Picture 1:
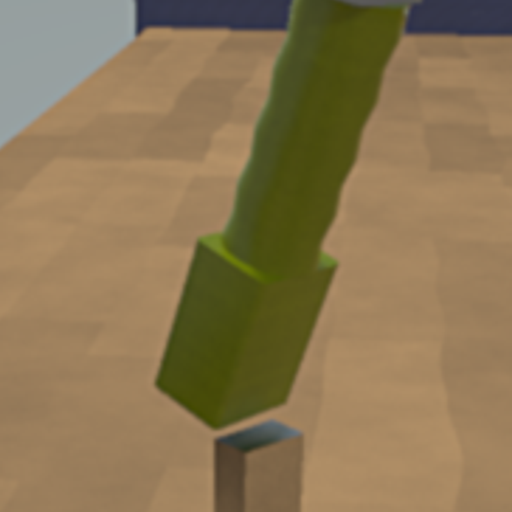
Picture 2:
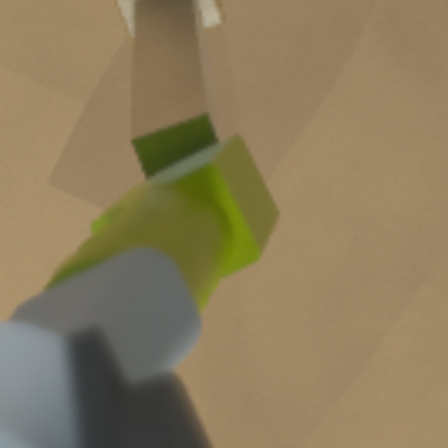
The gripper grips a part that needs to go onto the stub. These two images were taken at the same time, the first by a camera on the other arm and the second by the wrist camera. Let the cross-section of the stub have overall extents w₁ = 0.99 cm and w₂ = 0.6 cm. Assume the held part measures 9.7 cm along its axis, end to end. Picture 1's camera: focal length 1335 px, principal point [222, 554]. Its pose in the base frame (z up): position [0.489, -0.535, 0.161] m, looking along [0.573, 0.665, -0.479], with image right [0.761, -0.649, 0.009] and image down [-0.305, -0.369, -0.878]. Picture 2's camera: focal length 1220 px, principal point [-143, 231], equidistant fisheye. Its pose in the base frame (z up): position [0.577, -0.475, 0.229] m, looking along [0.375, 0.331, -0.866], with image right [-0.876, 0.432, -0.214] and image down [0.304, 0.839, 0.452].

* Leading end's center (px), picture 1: [221, 395]
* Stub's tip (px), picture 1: [259, 435]
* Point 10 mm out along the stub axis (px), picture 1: [261, 360]
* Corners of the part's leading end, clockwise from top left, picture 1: [150, 386], [226, 360], [288, 404], [214, 433]
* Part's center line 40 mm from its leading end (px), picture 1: [322, 93]
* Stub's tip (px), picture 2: [177, 148]
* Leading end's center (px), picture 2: [205, 202]
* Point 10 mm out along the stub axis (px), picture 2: [179, 183]
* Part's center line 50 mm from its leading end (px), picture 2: [108, 322]
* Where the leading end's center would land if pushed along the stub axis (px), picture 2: [204, 188]
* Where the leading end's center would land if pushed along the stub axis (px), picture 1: [220, 423]
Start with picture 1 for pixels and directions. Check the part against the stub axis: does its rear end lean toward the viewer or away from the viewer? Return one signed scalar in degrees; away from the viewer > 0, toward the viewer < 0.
-9
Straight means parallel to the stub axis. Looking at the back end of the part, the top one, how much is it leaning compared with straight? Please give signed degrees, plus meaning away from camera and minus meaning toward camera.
-9°
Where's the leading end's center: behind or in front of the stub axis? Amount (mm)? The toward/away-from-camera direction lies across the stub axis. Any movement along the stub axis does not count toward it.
Behind, 3.6 mm
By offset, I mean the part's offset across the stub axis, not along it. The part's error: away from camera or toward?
Away from the camera.
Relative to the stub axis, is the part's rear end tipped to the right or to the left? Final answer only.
Right
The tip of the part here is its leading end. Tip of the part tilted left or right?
Left
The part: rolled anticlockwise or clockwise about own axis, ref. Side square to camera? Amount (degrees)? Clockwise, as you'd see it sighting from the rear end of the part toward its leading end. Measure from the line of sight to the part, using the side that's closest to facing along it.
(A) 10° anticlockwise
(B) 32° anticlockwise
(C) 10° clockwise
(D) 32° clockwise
D
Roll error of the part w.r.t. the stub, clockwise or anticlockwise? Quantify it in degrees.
Anticlockwise, 9°
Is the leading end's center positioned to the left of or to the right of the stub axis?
Left
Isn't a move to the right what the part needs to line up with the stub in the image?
Yes
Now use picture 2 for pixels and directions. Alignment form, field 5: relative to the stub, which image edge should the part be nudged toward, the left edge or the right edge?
Left edge
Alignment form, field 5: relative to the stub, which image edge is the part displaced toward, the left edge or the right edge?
Right edge
